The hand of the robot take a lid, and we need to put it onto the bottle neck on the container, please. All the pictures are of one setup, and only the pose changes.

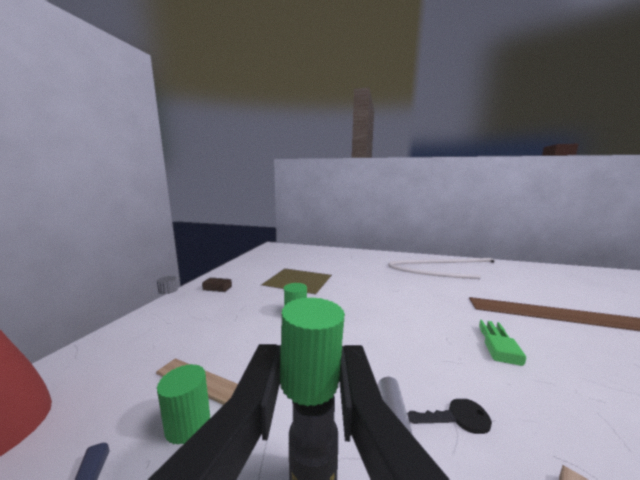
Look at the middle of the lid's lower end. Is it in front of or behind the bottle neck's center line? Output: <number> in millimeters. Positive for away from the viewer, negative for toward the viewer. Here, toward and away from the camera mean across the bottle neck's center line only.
-0.7
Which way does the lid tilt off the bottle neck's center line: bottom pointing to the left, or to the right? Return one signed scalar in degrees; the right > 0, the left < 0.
-3
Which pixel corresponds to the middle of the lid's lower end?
(309, 380)

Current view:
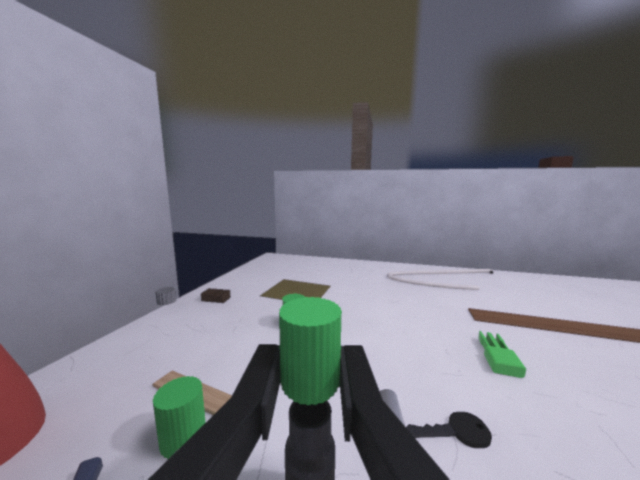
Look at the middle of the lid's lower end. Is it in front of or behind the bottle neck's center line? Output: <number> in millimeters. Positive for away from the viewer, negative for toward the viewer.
0.0
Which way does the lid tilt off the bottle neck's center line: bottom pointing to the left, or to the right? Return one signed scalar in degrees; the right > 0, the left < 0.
0
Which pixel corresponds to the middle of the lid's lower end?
(310, 380)

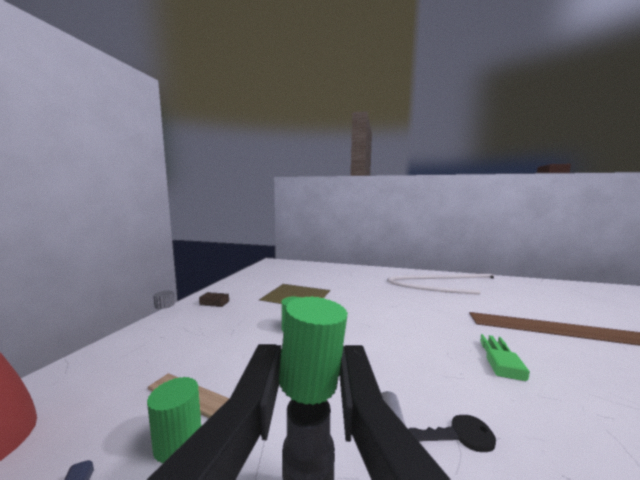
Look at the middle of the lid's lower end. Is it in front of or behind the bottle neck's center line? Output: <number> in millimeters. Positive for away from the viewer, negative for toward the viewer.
+1.9
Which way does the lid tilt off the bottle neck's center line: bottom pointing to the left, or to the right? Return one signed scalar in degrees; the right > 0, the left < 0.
-6
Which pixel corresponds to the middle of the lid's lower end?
(308, 380)

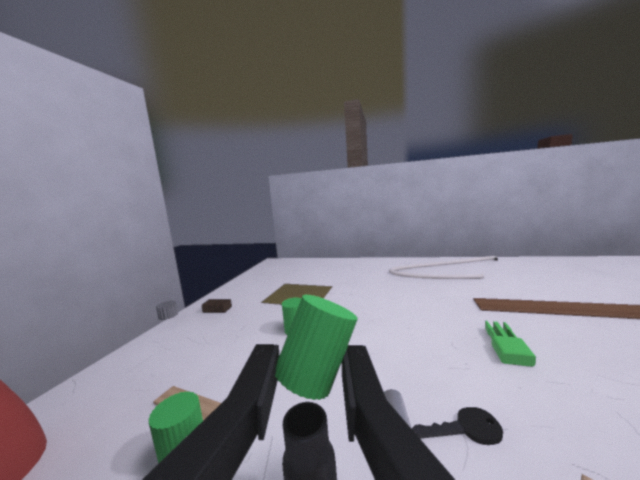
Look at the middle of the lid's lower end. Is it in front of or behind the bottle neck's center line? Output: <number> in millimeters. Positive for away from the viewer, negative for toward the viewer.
+3.3
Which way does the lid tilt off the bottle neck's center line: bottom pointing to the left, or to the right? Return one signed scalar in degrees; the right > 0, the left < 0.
-27
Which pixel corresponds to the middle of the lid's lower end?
(302, 379)

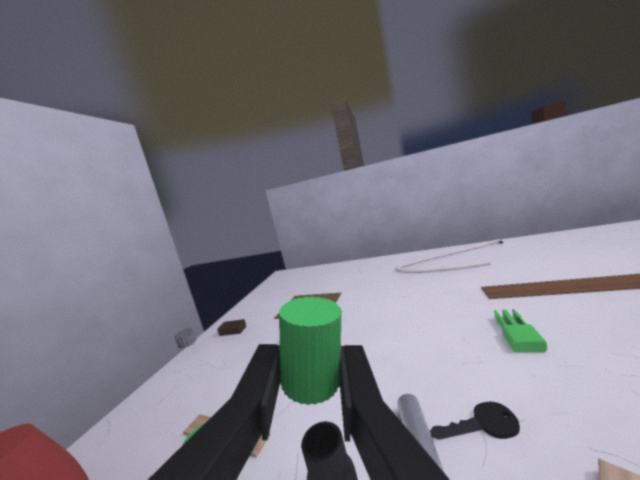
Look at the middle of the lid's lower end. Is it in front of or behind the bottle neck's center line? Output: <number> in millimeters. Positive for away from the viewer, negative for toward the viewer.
+0.4
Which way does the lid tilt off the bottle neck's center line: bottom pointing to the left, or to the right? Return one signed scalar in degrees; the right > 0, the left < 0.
-13
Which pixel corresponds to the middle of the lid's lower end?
(310, 380)

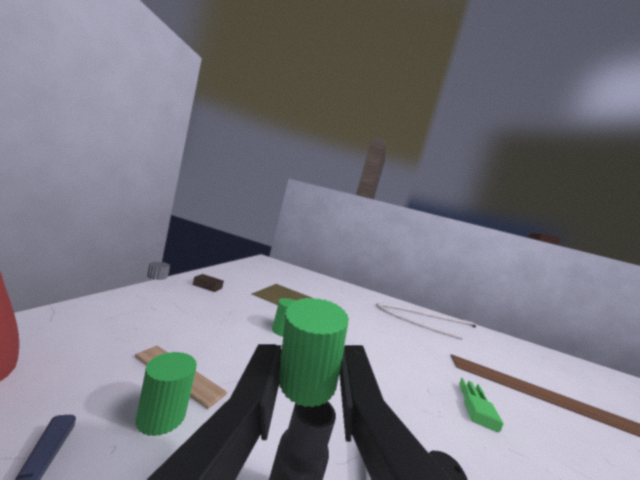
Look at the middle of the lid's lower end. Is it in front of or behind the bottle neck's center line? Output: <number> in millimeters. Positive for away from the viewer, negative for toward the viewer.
-1.3
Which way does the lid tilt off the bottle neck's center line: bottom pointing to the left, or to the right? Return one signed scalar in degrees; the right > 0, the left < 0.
+6
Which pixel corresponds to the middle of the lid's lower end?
(308, 380)

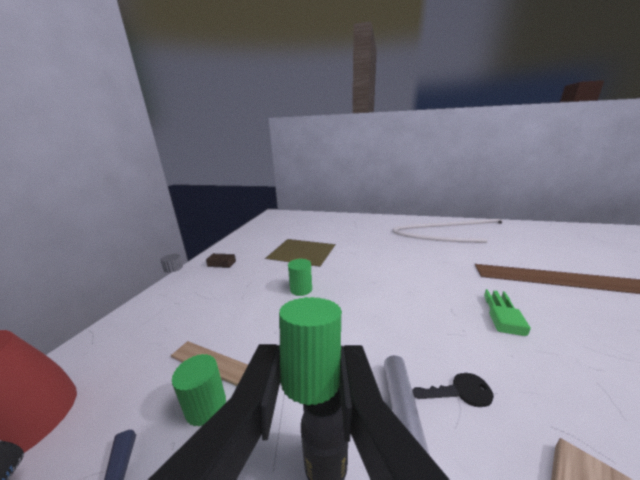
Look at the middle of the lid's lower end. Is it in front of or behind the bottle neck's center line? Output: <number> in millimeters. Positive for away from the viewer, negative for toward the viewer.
-0.8
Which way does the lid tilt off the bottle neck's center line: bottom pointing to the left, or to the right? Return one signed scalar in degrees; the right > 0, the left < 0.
-3
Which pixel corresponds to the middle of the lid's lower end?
(310, 380)

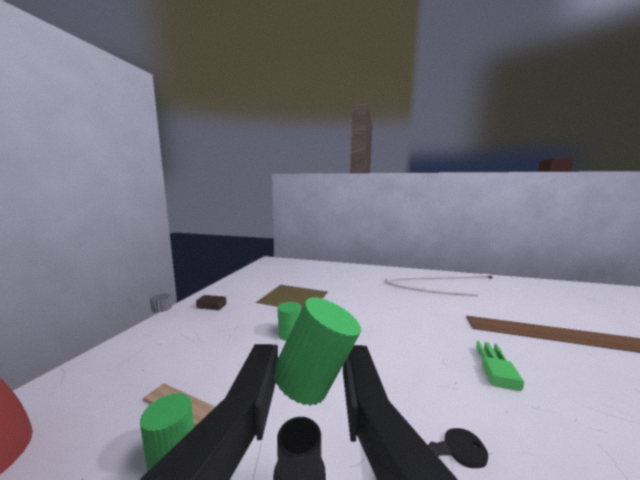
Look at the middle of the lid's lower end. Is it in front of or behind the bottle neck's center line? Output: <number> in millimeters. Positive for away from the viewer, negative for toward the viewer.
+5.0
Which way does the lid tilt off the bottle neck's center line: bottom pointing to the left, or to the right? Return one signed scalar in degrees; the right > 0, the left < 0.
-25
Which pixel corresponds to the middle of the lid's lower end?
(300, 379)
